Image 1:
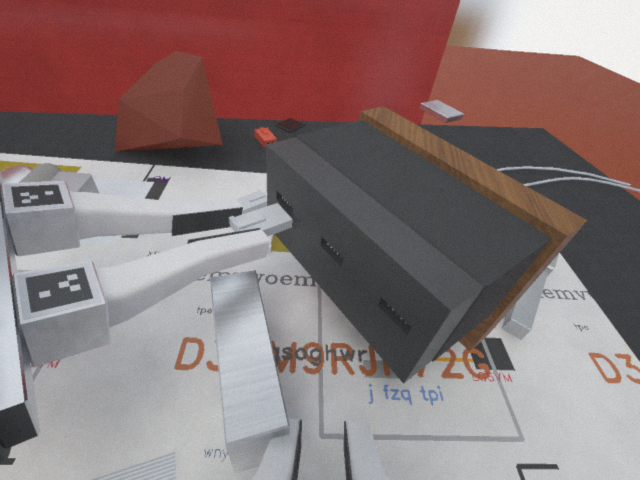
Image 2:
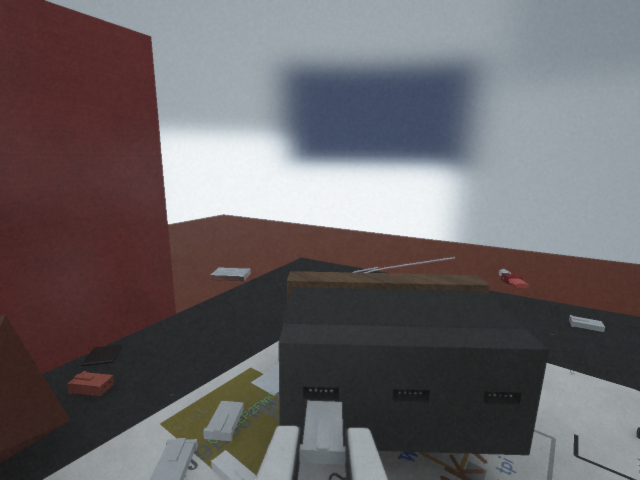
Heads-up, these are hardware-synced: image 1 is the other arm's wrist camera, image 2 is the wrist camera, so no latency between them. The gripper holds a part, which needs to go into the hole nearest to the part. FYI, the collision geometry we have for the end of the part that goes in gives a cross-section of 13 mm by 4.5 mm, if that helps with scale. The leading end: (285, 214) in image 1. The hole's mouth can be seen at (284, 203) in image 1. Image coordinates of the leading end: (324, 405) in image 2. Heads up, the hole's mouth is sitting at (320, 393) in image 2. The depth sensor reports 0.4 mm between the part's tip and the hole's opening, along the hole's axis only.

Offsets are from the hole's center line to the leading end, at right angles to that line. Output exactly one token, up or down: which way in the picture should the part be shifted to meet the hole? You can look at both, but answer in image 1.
up
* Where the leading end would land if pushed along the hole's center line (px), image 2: (324, 405)
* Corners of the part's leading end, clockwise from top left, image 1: (277, 202), (293, 219), (292, 227), (277, 210)
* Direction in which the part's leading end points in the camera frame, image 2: [0.04, -0.23, 0.97]
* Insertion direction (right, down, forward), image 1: [0.80, -0.35, 0.48]
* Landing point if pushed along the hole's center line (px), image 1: (286, 214)
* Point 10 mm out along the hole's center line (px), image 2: (320, 412)
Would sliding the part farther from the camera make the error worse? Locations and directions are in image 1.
Yes
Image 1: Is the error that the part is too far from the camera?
Yes
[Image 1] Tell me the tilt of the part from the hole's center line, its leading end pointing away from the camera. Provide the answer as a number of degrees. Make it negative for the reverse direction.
-1
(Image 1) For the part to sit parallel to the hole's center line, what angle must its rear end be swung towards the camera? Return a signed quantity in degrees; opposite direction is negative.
1
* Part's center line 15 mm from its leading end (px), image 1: (254, 225)
